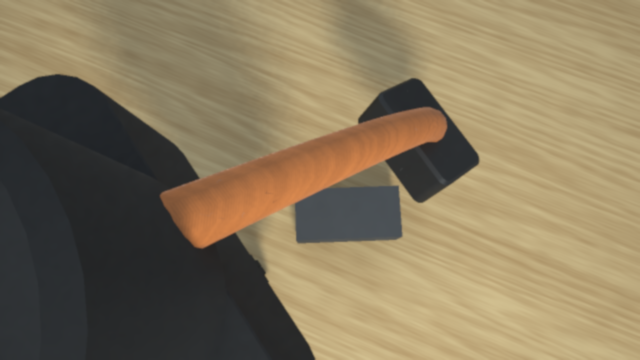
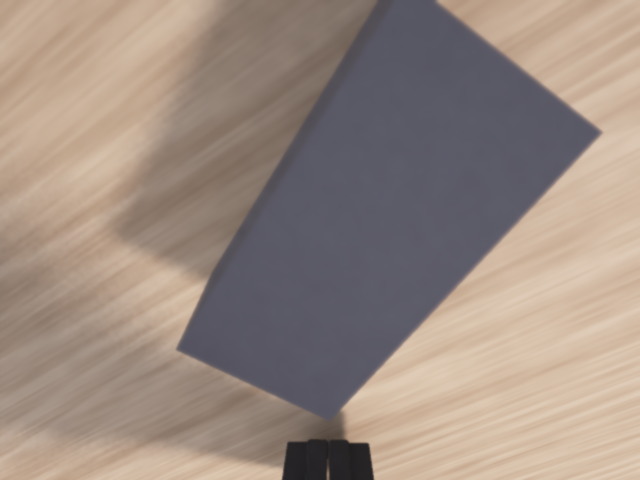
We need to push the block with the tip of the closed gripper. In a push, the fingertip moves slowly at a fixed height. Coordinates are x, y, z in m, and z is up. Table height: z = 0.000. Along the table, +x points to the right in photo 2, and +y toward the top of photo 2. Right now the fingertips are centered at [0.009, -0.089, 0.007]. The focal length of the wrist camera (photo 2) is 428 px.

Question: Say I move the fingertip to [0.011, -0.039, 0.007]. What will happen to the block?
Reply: It slides along with almost no turn.

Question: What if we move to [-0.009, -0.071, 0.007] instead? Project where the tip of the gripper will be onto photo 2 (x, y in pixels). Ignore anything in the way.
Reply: [255, 421]
